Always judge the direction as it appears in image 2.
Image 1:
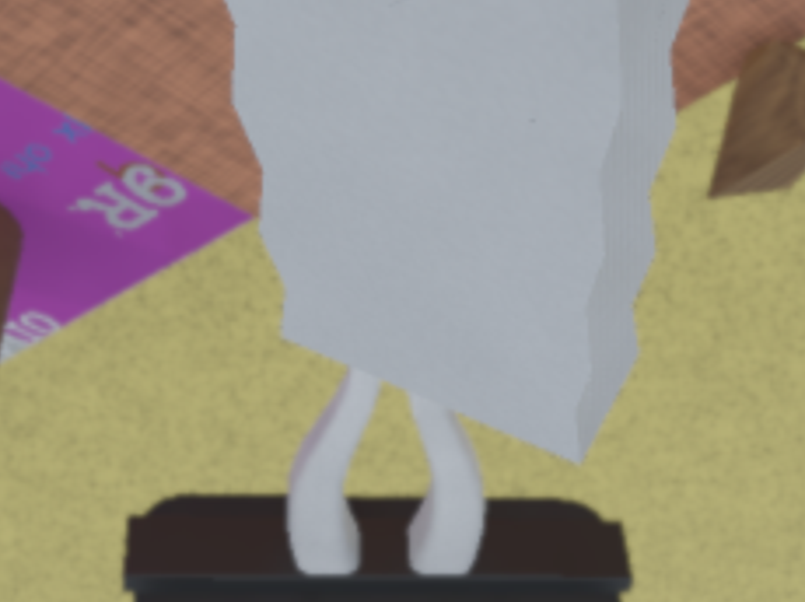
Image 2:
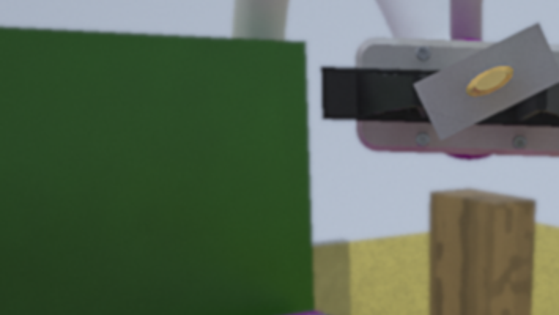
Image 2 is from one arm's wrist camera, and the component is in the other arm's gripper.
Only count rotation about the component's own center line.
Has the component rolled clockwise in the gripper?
no
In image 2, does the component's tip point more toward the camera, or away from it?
toward
